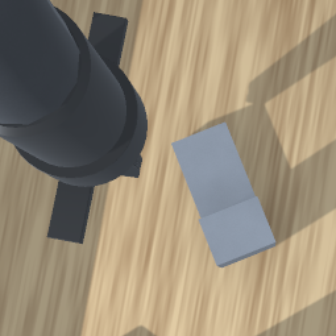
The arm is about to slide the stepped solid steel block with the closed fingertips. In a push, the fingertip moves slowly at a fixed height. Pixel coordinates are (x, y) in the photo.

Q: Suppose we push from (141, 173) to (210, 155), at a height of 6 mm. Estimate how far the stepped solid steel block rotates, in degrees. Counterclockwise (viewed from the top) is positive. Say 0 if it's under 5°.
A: -26
